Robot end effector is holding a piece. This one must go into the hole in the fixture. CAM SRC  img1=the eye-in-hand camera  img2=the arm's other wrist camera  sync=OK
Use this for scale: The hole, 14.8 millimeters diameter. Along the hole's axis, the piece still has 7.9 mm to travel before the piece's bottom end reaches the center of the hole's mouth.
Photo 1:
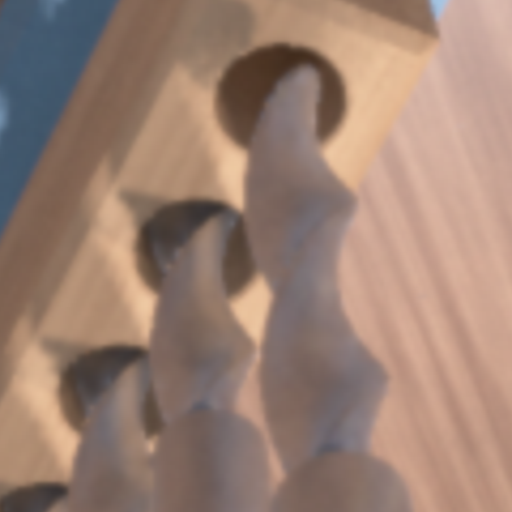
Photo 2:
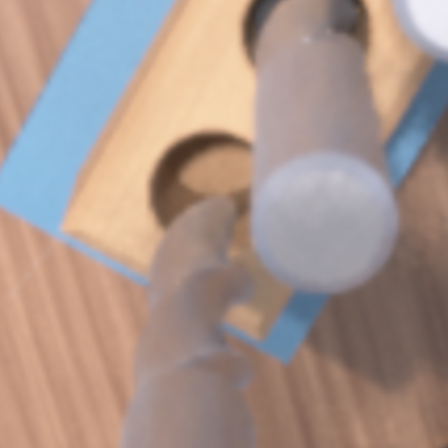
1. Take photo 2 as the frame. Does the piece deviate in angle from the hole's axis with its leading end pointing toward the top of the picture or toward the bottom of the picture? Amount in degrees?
0°

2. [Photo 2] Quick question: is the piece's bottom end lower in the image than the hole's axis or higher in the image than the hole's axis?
Lower
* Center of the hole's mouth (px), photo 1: (280, 103)
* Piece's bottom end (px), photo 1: (288, 111)
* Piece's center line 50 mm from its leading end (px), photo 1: (326, 393)
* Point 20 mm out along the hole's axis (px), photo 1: (293, 200)
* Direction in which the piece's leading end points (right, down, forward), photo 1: [-0.08, -0.46, 0.88]
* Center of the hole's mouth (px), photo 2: (212, 193)
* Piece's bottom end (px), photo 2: (205, 240)
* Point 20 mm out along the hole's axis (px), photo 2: (208, 237)
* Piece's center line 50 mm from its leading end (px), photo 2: (193, 376)
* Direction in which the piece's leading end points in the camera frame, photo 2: [0.09, -0.34, 0.94]
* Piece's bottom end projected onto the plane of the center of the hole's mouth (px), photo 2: (207, 223)
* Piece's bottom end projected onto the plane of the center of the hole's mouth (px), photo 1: (283, 75)
